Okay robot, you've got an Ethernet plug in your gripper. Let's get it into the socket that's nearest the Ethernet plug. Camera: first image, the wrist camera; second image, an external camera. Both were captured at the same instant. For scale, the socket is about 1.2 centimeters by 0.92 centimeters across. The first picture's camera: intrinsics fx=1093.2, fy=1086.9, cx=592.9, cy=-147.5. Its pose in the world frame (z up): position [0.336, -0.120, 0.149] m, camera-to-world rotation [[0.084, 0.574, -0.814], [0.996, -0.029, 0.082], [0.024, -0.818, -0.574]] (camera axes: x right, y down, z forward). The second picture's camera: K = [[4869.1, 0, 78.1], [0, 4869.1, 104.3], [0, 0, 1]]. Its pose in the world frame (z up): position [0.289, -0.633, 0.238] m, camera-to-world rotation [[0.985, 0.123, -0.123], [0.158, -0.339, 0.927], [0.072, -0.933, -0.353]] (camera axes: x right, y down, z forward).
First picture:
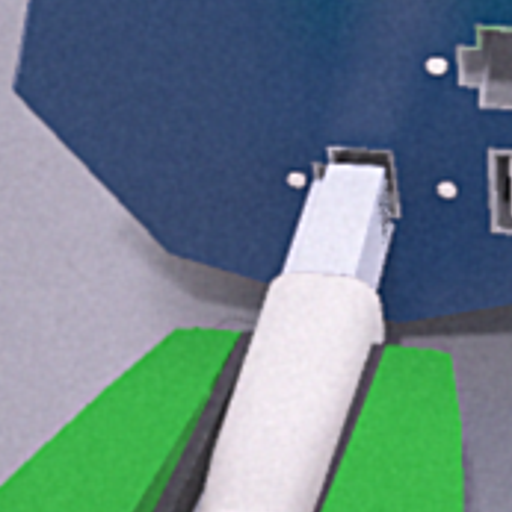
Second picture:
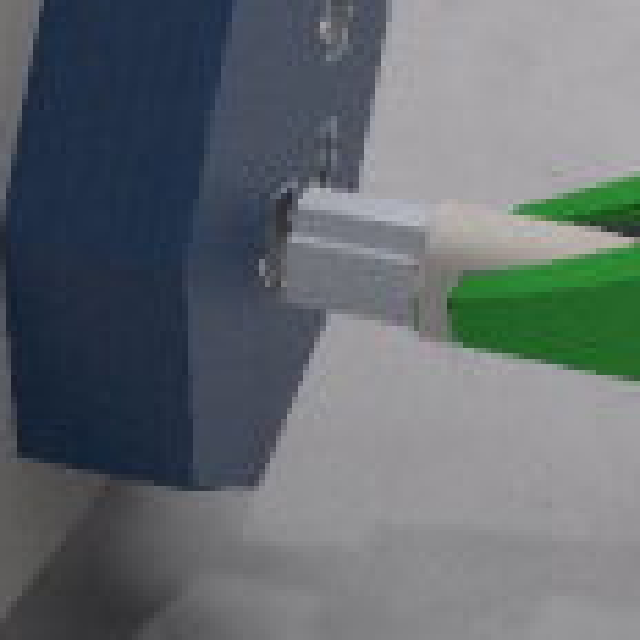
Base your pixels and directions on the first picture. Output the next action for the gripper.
It's lined up and straight, so push it straight in.
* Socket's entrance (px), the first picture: (365, 183)
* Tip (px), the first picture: (361, 195)
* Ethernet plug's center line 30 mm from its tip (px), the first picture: (289, 444)
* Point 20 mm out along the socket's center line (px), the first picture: (321, 334)
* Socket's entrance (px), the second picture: (280, 240)
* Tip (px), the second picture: (296, 243)
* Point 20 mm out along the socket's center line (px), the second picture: (457, 273)
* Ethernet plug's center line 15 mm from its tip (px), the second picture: (428, 268)
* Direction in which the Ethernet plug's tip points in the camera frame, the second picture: [-0.95, -0.18, 0.26]
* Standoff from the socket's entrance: 1.8 mm
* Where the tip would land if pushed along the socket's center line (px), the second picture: (280, 240)
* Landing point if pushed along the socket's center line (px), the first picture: (365, 183)
